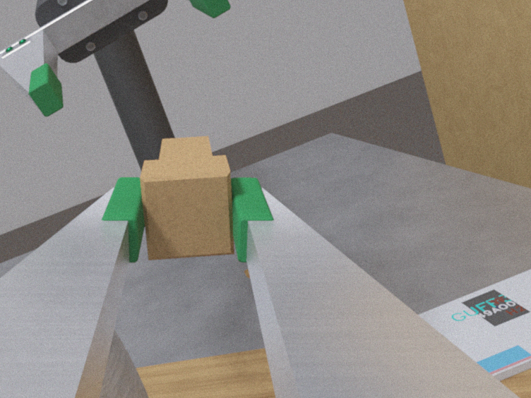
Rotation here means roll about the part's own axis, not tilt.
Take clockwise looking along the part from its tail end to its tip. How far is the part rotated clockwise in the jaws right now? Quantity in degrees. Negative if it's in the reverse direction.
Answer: -4.1
